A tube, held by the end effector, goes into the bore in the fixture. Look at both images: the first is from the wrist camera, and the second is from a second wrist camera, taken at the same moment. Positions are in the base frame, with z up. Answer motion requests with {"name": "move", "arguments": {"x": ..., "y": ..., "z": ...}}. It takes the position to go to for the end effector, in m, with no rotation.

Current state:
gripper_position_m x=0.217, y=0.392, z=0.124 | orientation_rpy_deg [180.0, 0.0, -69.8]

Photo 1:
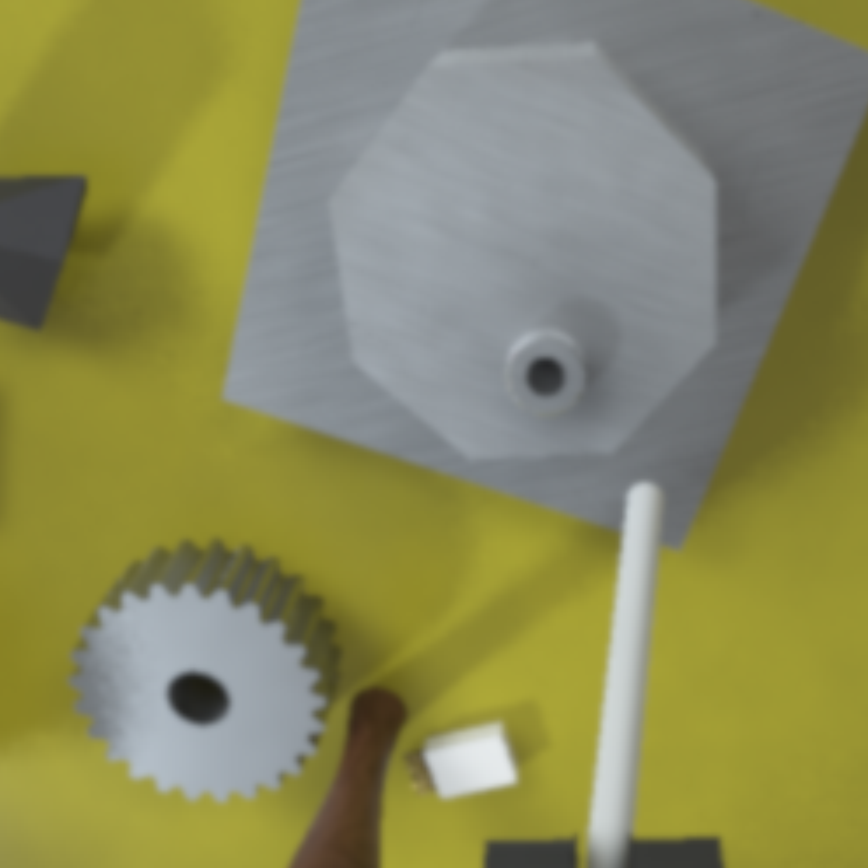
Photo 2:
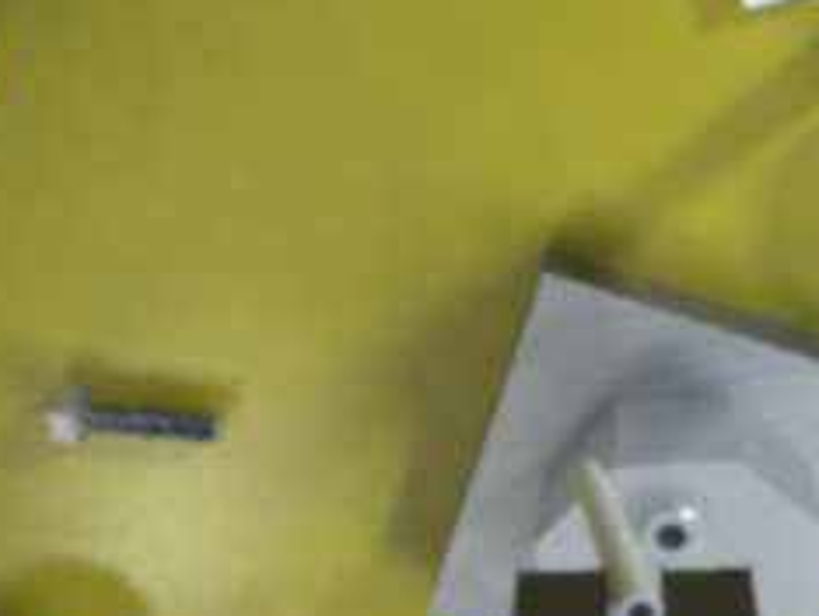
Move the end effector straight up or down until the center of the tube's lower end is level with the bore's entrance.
{"name": "move", "arguments": {"x": 0.217, "y": 0.392, "z": 0.119}}
